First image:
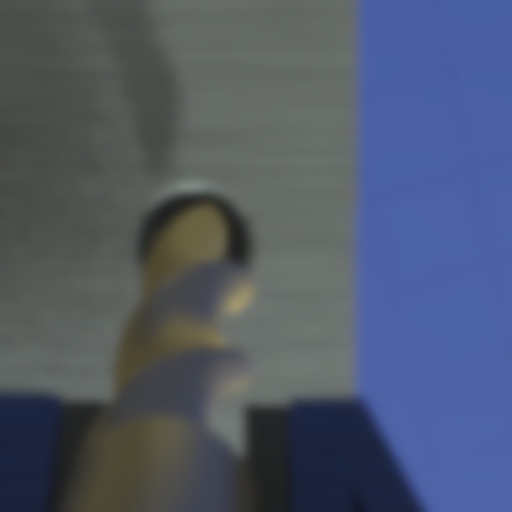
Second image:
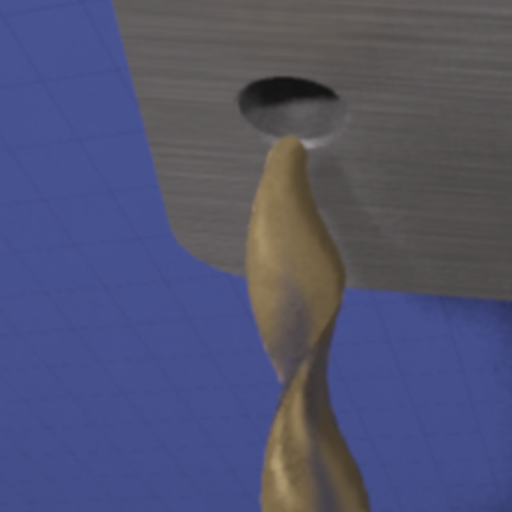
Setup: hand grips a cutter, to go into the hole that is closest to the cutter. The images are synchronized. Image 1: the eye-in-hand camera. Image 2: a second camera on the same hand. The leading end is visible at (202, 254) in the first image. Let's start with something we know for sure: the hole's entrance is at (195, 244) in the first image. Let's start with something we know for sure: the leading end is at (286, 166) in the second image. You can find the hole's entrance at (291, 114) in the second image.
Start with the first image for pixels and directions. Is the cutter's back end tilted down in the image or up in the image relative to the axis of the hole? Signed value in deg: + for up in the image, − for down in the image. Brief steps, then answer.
Leading end at (202, 254)
50 mm back along its center line: (164, 482)
If it were straight, that would be at (353, 407)
The difference has a component of 71.7 px down in the image
At about 19.92 px/mm, that's 71.7 / 19.92 = 3.6 mm
Its back end leans asin(3.6 / 50) = 4° that way, so its leading end points up in the image
=> -4
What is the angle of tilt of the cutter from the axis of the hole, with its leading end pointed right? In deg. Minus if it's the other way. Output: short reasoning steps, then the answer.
Leading end at (202, 254)
50 mm back along its center line: (164, 482)
If it were straight, that would be at (353, 407)
The difference has a component of 186.2 px left
At about 21.49 px/mm, that's 186.2 / 21.49 = 8.7 mm
Its back end leans asin(8.7 / 50) = 10° that way, so its leading end points right
=> 10
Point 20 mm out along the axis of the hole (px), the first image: (233, 284)
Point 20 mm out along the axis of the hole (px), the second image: (267, 320)
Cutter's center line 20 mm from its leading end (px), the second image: (304, 372)
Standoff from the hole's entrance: 5.3 mm
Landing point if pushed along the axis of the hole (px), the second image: (292, 114)
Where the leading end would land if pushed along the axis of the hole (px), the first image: (193, 244)
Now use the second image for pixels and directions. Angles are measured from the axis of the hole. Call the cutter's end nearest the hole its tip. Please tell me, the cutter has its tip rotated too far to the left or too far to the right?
Too far to the left.
